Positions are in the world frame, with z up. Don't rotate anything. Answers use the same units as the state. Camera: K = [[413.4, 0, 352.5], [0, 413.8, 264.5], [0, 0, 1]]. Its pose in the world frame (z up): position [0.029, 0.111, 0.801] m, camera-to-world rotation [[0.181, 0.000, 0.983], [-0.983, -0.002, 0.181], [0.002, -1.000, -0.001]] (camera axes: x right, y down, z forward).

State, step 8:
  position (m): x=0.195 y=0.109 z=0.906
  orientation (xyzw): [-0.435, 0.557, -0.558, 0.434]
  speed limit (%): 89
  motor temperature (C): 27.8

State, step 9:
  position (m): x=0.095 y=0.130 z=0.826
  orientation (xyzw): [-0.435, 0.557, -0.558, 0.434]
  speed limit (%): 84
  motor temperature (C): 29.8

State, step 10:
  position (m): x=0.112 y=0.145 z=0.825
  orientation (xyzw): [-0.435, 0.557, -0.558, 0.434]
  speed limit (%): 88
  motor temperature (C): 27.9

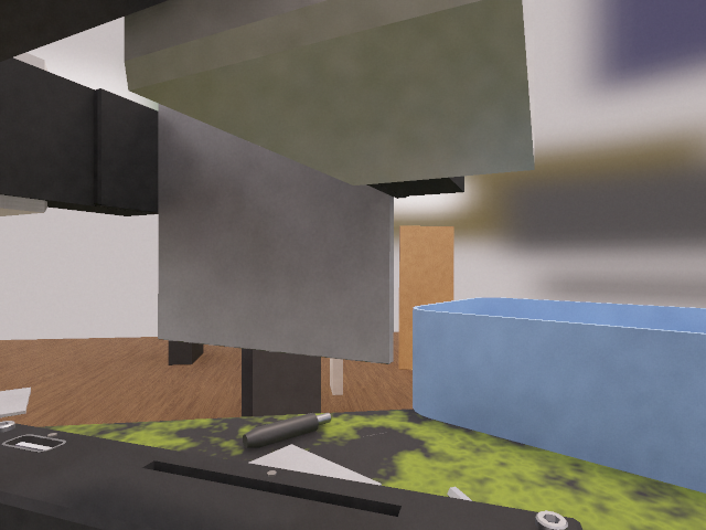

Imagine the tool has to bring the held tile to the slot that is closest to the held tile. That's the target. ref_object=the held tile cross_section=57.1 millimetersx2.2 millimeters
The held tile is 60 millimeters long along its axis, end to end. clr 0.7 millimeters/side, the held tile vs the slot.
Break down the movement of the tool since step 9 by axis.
x=0.017 y=0.015 z=-0.001
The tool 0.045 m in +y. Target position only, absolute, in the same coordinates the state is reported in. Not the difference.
x=0.112 y=0.190 z=0.825
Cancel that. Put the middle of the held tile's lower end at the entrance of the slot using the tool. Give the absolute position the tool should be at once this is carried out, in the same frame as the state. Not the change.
x=0.112 y=0.145 z=0.797
